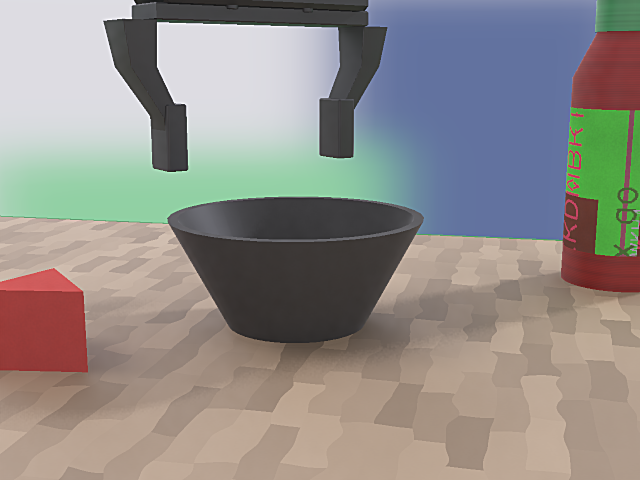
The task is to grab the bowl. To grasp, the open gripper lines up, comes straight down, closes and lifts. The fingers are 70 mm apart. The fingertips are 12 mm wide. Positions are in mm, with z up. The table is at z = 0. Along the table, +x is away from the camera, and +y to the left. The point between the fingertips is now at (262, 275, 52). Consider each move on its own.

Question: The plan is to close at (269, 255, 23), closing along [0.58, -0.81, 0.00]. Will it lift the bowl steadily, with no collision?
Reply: No.

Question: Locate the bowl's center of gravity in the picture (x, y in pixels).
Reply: (296, 273)

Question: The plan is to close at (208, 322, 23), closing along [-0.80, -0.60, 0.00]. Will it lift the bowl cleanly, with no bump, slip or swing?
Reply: No.
